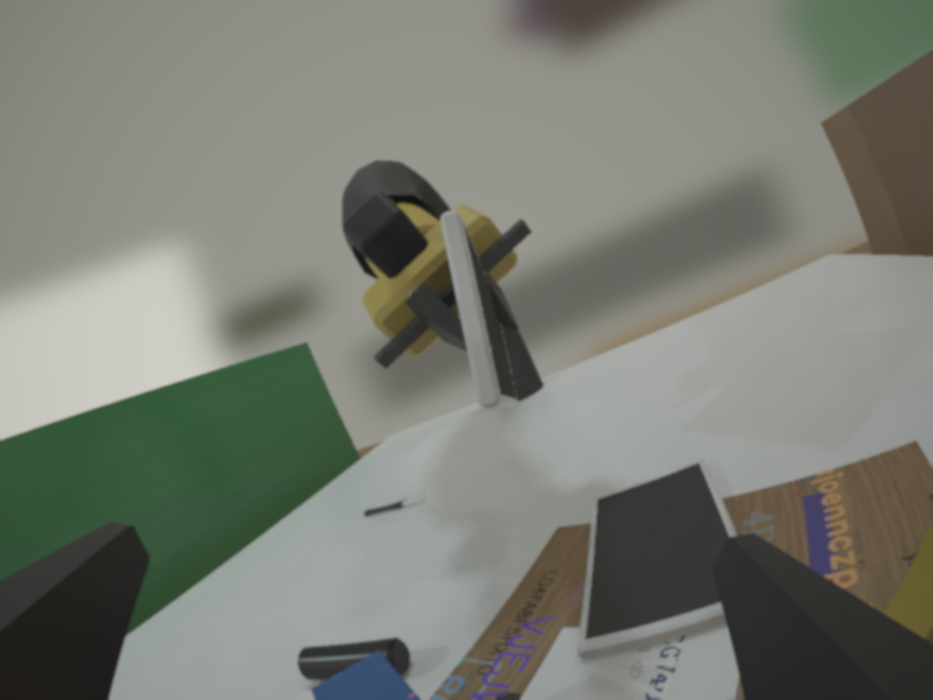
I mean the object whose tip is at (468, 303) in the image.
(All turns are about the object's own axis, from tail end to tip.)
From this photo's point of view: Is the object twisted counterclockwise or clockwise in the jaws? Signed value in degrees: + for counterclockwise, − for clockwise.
-31
